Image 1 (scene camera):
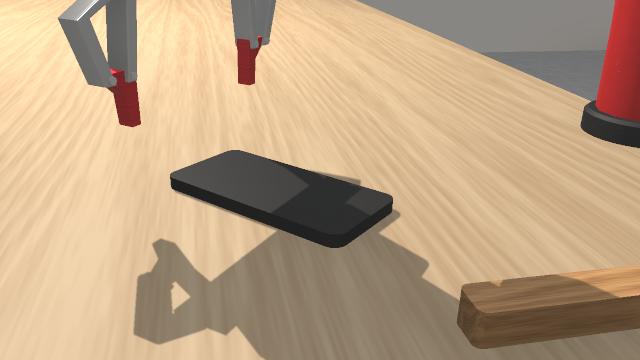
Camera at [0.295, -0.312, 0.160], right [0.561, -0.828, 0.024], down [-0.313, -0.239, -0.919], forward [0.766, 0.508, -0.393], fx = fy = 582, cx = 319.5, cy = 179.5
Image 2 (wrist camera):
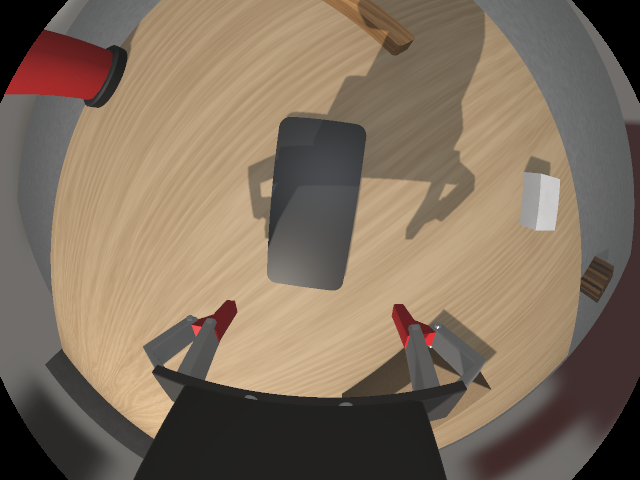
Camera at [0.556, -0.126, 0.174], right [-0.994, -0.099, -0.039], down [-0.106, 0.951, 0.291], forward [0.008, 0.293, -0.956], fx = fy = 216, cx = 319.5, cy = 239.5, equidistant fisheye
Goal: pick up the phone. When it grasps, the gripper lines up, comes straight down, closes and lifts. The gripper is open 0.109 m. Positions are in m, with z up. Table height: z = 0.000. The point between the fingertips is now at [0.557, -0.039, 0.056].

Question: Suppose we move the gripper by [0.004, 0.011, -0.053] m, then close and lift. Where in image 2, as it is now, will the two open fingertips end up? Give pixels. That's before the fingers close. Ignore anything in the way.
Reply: [254, 284] and [371, 287]

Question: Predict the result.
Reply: A finger catches its edge, and pushes it aside.

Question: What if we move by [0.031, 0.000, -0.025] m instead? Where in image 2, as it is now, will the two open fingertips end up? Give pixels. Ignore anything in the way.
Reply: [213, 283] and [345, 289]

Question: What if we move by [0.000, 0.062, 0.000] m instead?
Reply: [244, 362] and [372, 368]

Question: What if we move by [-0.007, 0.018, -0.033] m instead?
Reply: [259, 303] and [385, 305]

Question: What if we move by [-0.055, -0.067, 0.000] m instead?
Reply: [323, 220] and [484, 225]
